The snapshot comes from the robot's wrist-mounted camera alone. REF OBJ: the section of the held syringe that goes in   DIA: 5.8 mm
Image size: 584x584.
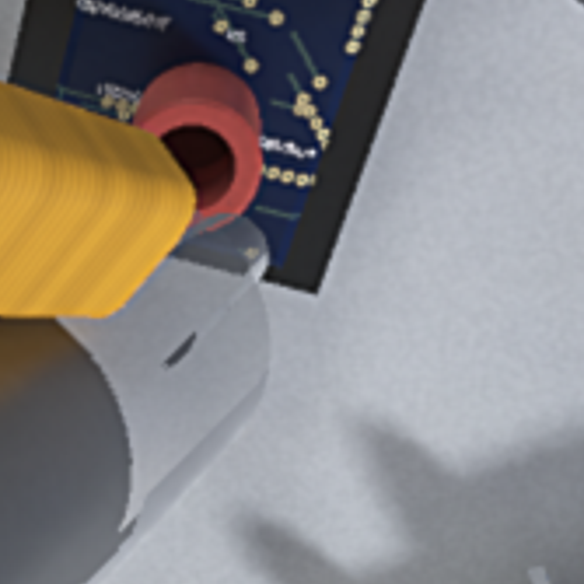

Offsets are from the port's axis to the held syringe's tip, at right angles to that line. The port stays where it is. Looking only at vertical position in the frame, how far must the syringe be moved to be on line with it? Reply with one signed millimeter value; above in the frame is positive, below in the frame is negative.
-2.4 mm
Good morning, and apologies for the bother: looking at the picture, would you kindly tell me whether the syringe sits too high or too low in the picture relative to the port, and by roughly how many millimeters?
Too high, by 2.4 mm
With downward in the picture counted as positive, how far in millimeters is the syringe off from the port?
-2.4 mm
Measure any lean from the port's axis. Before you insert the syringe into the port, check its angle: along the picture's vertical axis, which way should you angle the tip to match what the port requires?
Up
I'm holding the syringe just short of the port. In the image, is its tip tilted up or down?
Down
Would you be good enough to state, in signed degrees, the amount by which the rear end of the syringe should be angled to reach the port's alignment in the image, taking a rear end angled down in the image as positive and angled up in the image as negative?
+2°
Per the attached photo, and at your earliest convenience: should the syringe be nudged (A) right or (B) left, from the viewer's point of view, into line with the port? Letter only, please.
B
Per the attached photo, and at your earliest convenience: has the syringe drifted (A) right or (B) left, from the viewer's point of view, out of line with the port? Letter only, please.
A
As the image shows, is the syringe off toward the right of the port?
Yes
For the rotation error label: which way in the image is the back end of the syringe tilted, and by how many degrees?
Left, 19°
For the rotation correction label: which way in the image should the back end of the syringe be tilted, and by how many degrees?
Right, 19°
